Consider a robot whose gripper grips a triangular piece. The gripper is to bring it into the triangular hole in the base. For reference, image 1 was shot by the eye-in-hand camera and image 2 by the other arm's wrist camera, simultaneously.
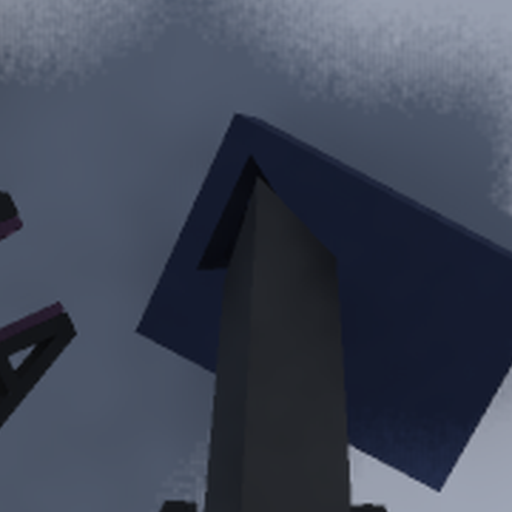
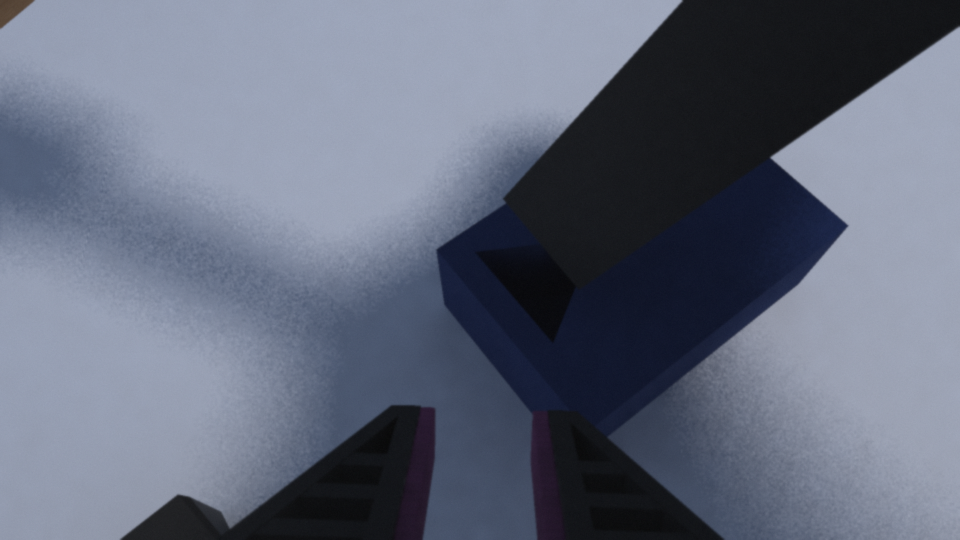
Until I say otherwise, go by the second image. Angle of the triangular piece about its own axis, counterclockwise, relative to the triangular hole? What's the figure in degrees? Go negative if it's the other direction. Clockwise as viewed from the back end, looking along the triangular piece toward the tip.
7

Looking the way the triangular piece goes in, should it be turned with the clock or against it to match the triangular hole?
With it

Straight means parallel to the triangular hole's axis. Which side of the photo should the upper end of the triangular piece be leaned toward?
The left.

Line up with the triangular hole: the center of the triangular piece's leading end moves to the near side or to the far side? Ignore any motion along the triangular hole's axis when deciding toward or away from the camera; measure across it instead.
Near side

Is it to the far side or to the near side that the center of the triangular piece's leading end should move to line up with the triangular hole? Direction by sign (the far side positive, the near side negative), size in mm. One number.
-5

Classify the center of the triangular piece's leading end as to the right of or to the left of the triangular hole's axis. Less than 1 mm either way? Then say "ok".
Right

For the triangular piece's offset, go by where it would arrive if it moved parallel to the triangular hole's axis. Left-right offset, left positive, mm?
-2 mm

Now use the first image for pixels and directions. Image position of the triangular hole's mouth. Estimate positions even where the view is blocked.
(255, 229)

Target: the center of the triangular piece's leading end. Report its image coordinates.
(273, 236)

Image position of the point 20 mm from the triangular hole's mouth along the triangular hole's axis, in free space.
(236, 235)

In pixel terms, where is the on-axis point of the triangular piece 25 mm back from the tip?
(271, 302)

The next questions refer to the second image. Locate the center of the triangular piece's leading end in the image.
(559, 229)

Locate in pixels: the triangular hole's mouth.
(540, 276)

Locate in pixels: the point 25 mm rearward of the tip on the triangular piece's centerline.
(634, 163)

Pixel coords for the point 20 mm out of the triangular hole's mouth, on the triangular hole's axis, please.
(547, 224)

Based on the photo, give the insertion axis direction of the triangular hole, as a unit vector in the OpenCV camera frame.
[0.02, 0.45, 0.89]

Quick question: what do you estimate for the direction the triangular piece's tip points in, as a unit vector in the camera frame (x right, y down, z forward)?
[-0.37, 0.37, 0.85]

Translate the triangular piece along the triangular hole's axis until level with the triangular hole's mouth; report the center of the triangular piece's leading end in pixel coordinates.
(554, 256)

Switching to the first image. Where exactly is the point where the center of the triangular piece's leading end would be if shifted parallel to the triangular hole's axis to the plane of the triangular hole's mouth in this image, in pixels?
(281, 233)
